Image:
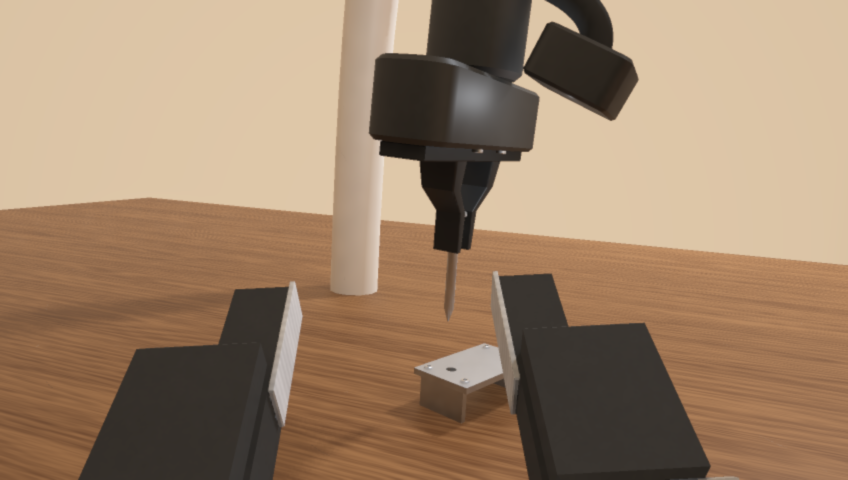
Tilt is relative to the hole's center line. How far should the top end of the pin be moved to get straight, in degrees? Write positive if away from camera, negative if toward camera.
+10.0°
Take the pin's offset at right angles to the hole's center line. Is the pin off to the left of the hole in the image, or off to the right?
It's off to the left.
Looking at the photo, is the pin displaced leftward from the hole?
Yes
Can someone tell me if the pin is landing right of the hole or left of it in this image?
It's landing left of it.
